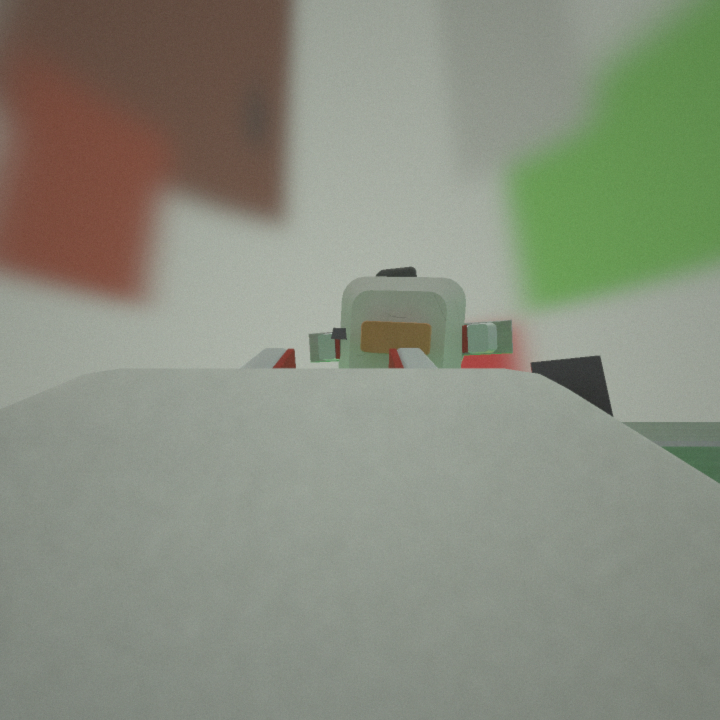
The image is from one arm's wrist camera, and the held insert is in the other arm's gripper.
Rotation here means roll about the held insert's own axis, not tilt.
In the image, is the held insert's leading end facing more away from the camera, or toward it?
toward
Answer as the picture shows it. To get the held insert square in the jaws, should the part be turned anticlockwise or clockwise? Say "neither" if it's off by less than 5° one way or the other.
anticlockwise
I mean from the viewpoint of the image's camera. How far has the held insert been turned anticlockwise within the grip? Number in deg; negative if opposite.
-6
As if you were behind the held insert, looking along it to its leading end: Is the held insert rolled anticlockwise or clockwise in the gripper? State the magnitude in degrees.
anticlockwise, 6°
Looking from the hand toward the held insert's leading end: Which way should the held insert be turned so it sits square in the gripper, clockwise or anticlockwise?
clockwise
